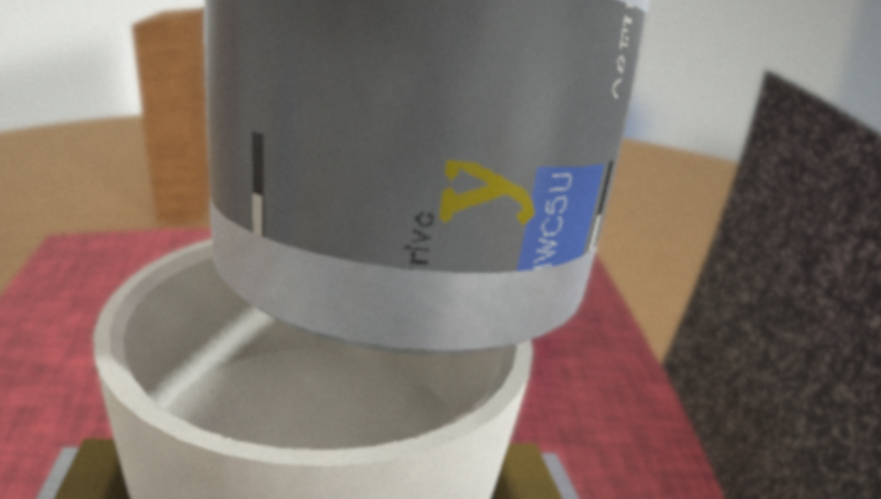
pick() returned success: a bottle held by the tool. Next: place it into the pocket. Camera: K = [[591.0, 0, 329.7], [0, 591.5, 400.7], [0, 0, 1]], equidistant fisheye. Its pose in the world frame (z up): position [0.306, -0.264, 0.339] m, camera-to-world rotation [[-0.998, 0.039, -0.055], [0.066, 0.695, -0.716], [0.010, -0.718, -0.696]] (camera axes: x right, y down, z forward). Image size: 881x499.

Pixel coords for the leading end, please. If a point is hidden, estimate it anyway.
(399, 261)
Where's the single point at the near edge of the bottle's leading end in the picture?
(405, 354)
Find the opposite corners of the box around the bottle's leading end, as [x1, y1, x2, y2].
[231, 205, 562, 354]
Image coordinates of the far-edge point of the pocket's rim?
(328, 235)
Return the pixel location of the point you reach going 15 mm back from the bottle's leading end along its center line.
(411, 141)
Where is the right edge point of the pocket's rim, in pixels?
(502, 324)
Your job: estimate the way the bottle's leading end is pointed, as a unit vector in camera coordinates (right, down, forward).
[-0.04, 0.78, 0.63]
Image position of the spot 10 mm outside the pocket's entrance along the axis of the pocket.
(316, 236)
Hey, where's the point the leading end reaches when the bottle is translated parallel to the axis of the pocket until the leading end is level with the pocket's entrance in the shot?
(393, 312)
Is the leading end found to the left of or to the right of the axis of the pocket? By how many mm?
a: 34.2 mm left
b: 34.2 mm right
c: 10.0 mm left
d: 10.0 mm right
d
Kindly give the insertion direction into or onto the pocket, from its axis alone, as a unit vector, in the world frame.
[0.04, 0.09, -1.00]
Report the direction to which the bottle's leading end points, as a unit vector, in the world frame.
[0.04, 0.09, -1.00]
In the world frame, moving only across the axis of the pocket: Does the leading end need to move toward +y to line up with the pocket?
no
